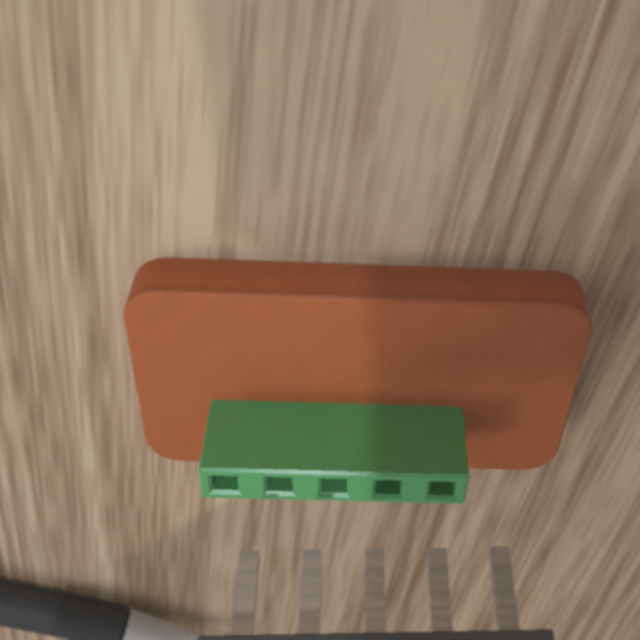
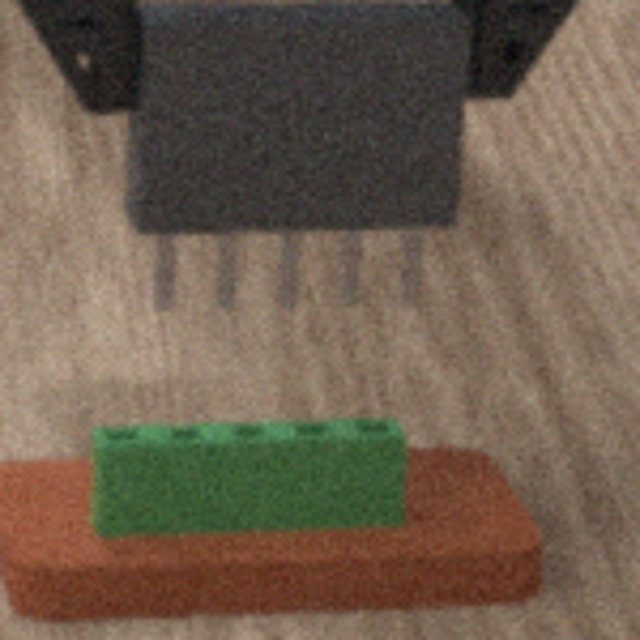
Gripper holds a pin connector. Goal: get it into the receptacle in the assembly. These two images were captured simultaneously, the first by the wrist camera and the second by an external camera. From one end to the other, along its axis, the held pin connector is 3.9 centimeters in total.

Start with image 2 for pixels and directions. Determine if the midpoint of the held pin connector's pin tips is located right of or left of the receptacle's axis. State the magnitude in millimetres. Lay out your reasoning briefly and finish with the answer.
Leading end at (286, 304), receptacle at (249, 430)
Gap along the axis ≈ 14.0 mm
Pushed straight in, it lands at (283, 409)
Its miss has a component of 33.2 px right
Scale that way ≈ 7.89 px/mm
Offset = 33.2 / 7.89 = 4.2 mm
Answer: Right, 4.2 mm
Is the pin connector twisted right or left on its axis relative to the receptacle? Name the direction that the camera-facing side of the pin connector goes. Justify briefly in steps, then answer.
Across its leading end, its midline runs from (153, 308) to (417, 301)
Matched to the receptacle, that would run from (151, 306) to (419, 303)
So it's rolled about 3° right
Answer: Right
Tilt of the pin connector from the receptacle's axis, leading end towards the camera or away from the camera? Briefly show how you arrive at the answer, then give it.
If it were straight, the pin connector would be seen about 73° from end-on
It's seen about 70° from end-on
Its rear end leans 73 - 70 = 3° towards the camera, so its leading end points away from the camera
Answer: Away
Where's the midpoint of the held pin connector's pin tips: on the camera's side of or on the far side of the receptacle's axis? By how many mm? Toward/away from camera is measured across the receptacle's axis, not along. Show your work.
Image 2: leading end at (286, 304), receptacle at (249, 430)
Image 1: leading end at (374, 553), receptacle at (334, 488)
Let g be the gap along the axis, d the offset away from image 2's camera, and s the offset to the right in image 2
s ≈ 4.2 mm
In image 2 it looks 16.0 mm out along the axis: 0.95 g + 0.33 d = 16.0
In image 1 it looks 7.6 mm out along the axis: 0.84 g - 0.53 d + 0.09 s = 7.6
Solving: g = 13.9 mm, d = 8.4 mm
Answer: Far side, 8.4 mm
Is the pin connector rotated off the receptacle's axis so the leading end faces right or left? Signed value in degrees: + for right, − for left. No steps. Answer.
-1
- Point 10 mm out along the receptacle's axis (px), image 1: (331, 553)
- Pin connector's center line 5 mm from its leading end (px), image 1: (375, 592)
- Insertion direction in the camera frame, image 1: [0.00, -0.59, 0.81]
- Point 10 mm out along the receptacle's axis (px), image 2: (251, 354)
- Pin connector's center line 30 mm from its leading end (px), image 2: (298, 78)
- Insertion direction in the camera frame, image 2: [-0.02, 0.95, 0.31]
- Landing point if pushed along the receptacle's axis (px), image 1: (374, 457)
